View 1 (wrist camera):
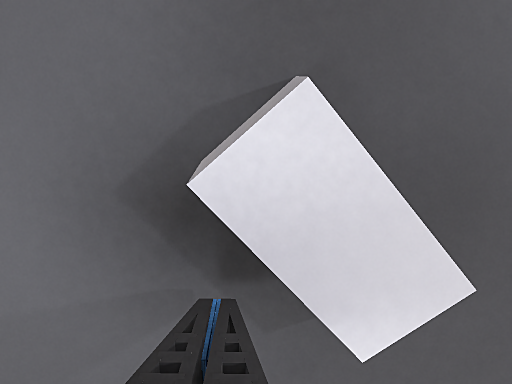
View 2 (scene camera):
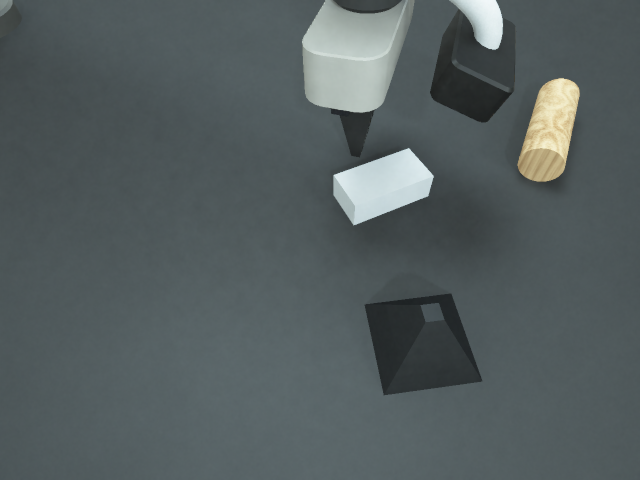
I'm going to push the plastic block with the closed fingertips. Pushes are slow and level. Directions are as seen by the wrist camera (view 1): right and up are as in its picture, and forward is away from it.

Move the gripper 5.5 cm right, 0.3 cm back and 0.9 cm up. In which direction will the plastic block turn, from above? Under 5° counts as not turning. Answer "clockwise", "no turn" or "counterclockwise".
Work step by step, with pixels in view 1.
The push goes from [217, 309] to [430, 276].
In view 1, it goes mostly right.
The center of mass is at [329, 221].
The push's line passes below the center of mass.
Pushing right, below the center of mass, turns it counterclockwise.
Answer: counterclockwise

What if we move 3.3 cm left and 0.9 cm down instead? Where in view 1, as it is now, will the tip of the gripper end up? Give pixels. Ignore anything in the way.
[92, 342]

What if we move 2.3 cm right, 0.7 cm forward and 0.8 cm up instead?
[301, 274]

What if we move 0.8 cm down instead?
[217, 338]

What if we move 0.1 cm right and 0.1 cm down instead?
[221, 313]
